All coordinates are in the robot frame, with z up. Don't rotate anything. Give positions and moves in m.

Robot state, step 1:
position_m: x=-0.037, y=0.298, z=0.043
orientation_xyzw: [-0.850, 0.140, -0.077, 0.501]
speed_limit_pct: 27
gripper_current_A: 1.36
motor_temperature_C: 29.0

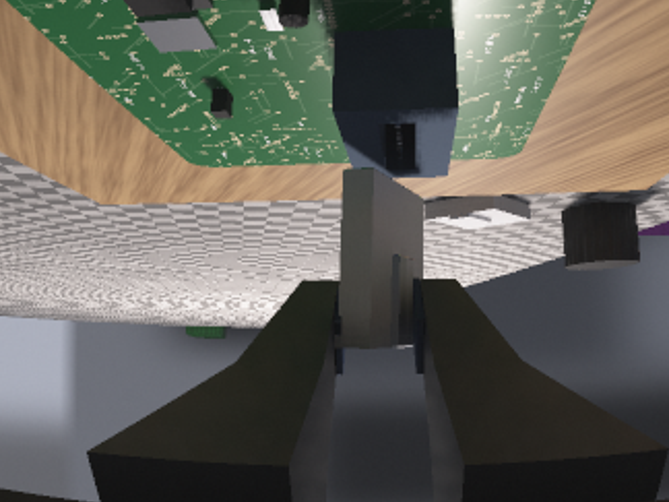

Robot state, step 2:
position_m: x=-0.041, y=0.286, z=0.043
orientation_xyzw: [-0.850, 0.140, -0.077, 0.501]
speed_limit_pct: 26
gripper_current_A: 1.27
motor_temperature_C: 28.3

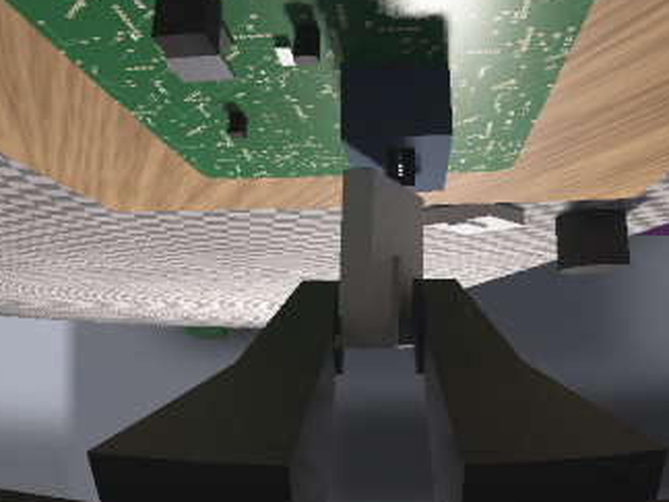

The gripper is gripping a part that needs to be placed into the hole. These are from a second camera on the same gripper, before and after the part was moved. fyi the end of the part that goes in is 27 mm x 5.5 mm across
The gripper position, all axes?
x=-0.041, y=0.286, z=0.043
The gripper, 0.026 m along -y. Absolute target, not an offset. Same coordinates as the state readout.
x=-0.041, y=0.260, z=0.043
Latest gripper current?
1.27 A
